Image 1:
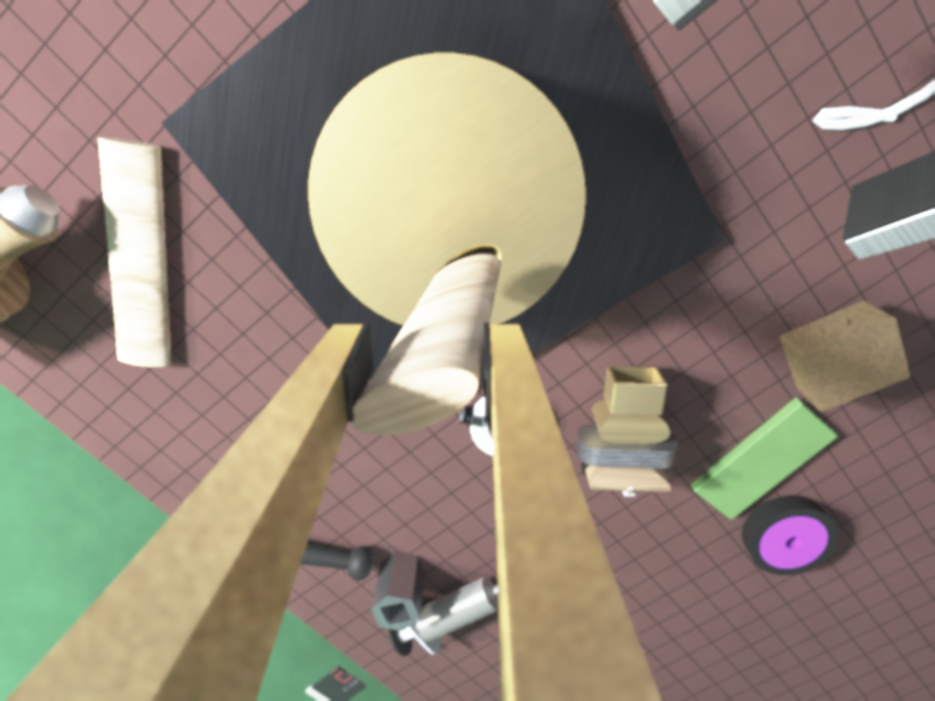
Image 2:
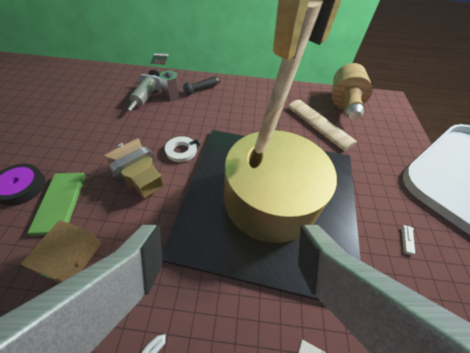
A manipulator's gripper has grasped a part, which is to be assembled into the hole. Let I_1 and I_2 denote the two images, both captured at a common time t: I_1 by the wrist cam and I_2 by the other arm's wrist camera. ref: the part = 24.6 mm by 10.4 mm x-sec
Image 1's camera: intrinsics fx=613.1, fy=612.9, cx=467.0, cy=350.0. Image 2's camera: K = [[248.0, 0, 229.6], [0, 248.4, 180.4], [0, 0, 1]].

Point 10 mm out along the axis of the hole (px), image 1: [466, 278]

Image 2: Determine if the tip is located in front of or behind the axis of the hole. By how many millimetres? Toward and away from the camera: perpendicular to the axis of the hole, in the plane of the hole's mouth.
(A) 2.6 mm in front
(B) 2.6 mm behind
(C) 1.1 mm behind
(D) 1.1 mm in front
A

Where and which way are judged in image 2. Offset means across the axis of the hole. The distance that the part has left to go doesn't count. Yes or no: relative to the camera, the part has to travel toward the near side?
No
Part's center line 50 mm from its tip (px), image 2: [281, 89]
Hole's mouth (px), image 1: [467, 270]
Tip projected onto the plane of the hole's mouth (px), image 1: [467, 258]
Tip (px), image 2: [262, 143]
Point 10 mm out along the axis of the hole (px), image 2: [256, 149]
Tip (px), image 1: [466, 274]

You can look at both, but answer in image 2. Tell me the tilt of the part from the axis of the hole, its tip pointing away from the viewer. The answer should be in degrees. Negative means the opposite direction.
-1

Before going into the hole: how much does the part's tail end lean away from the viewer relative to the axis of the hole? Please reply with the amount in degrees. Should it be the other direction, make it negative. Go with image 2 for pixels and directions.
1

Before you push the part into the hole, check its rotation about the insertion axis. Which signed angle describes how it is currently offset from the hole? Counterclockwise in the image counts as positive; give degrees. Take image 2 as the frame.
-11°

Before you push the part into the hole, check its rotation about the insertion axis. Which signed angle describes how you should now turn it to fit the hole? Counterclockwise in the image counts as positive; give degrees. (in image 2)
+11°
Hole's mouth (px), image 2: [255, 156]
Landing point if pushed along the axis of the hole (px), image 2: [259, 159]

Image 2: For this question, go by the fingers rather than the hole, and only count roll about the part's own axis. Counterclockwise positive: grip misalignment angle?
+22°

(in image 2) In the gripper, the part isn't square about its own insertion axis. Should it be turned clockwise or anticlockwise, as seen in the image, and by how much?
clockwise, 22°
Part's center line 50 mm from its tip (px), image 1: [447, 318]
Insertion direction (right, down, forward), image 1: [0.02, -0.41, 0.91]
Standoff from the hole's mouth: 19.8 mm

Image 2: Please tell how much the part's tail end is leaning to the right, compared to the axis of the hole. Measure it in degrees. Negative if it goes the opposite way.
6

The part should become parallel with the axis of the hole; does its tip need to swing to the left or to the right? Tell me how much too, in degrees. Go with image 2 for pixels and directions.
Right, 6 degrees
